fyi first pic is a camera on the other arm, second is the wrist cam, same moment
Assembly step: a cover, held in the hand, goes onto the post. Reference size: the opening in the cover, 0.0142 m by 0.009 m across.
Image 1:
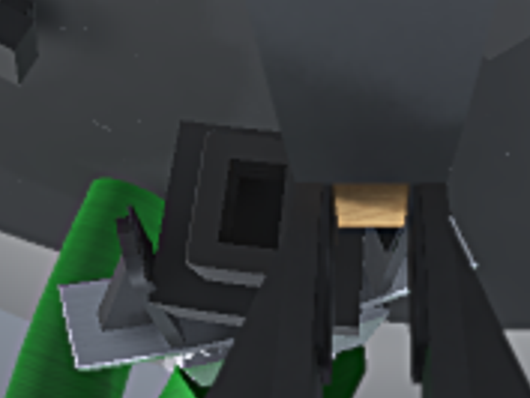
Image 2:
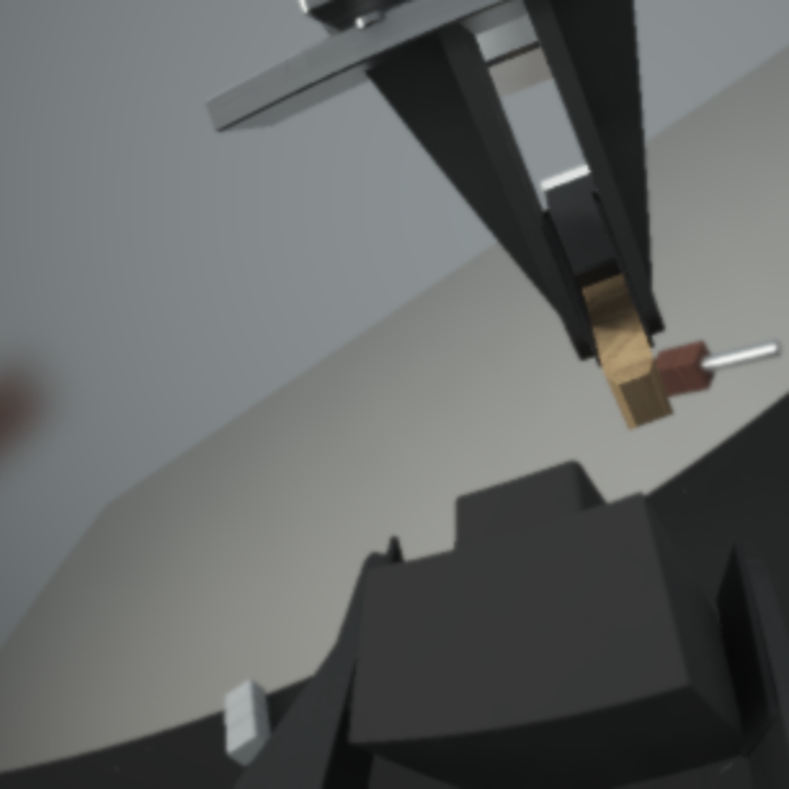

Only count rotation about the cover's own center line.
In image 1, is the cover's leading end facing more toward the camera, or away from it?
Toward
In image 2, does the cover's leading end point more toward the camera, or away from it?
Away
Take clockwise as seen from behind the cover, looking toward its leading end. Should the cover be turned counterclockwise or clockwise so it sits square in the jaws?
Clockwise
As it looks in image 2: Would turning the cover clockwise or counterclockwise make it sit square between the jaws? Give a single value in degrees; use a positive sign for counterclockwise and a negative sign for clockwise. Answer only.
-23
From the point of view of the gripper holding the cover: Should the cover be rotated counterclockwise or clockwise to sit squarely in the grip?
Clockwise
